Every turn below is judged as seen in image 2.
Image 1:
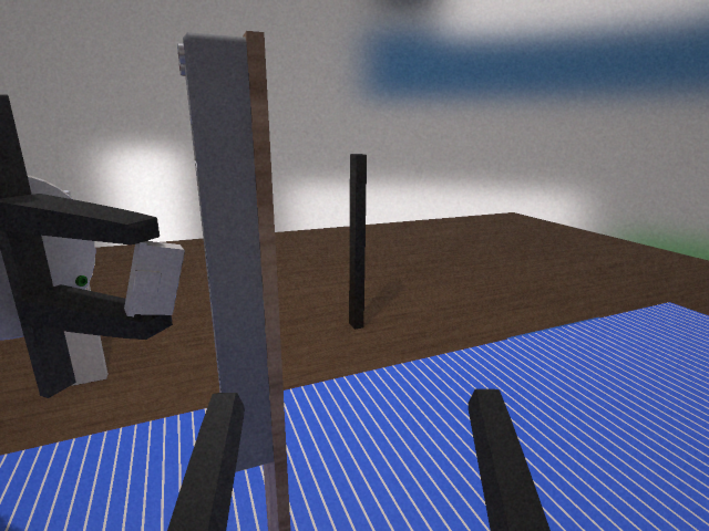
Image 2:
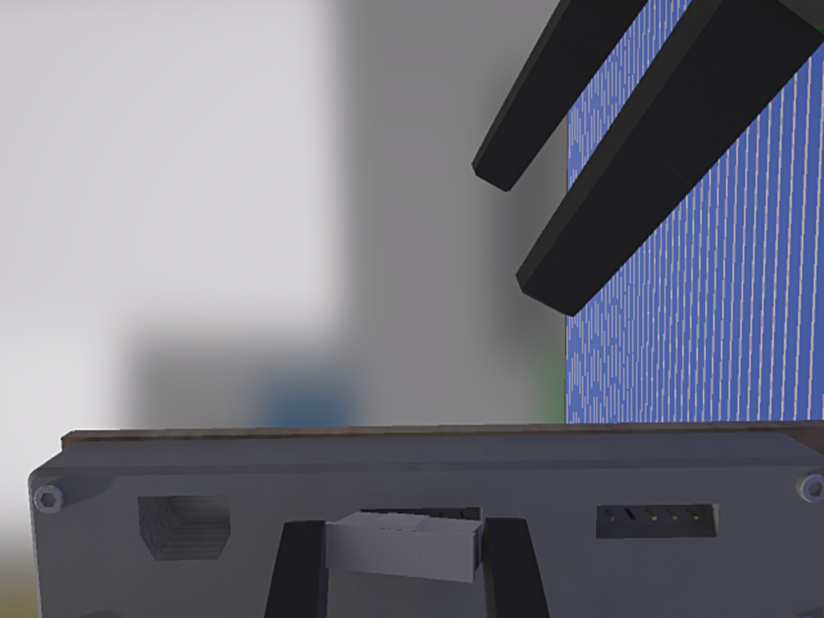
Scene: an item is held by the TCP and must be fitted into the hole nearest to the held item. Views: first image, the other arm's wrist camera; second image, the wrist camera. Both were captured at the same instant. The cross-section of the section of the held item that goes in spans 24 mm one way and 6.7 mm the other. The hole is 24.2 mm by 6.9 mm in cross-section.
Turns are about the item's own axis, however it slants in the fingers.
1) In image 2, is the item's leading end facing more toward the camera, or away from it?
Away
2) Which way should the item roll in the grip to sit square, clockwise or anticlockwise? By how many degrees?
Anticlockwise, 2.0°
